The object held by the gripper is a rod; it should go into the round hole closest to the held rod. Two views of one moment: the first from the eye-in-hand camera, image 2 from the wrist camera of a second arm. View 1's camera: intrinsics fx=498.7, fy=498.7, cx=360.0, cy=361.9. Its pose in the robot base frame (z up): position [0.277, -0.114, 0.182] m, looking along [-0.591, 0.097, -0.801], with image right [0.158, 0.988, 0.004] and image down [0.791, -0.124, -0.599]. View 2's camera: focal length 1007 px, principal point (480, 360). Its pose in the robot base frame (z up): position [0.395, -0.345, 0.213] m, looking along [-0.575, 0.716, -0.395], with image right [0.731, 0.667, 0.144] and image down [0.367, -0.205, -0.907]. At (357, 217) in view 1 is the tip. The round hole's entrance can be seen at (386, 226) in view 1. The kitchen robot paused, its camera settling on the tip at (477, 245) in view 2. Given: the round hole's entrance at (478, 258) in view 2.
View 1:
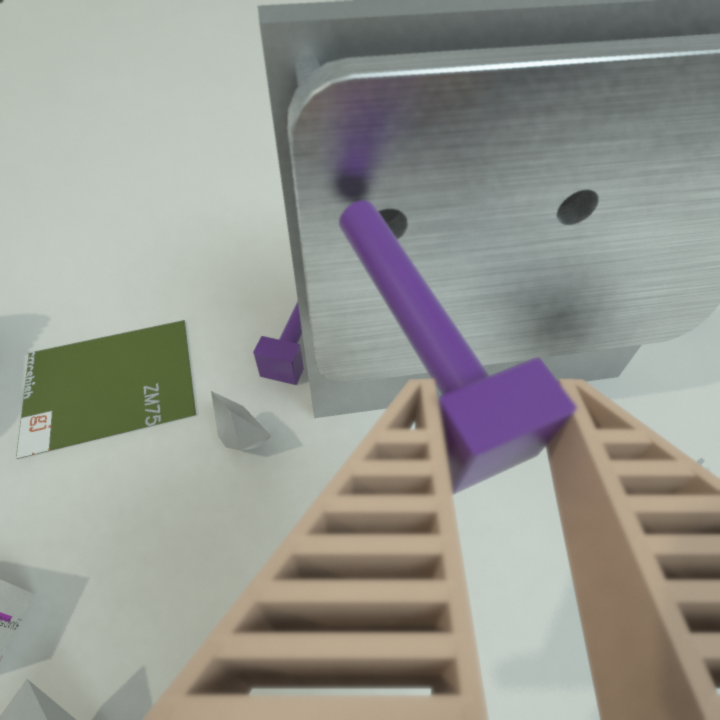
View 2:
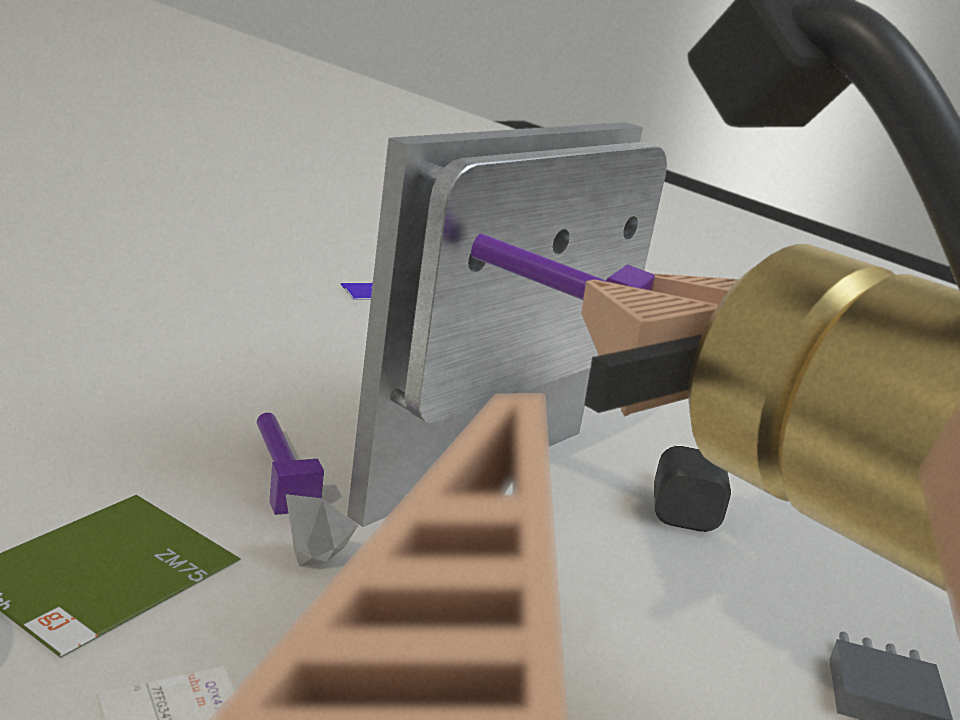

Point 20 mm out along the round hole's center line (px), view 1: (404, 288)
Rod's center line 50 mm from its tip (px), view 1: (483, 414)
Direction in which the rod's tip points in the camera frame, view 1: [-0.41, -0.78, 0.48]
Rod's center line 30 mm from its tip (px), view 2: (558, 276)
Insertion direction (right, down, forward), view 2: [-0.73, -0.37, 0.58]
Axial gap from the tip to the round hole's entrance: 5.1 mm
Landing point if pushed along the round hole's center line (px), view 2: (466, 240)
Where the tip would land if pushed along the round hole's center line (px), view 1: (353, 203)
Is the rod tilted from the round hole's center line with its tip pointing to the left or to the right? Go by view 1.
Left
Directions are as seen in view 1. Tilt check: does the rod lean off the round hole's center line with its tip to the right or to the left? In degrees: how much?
Left, 13.7°
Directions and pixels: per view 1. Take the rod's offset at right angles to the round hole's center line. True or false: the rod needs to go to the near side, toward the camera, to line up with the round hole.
False
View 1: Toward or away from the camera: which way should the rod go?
Away from the camera
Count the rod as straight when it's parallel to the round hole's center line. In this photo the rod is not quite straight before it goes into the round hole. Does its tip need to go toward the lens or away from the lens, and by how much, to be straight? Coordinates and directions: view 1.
Away from the lens, 8.3°
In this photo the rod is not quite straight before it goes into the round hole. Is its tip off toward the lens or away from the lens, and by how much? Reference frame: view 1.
Toward the lens, 8.3°
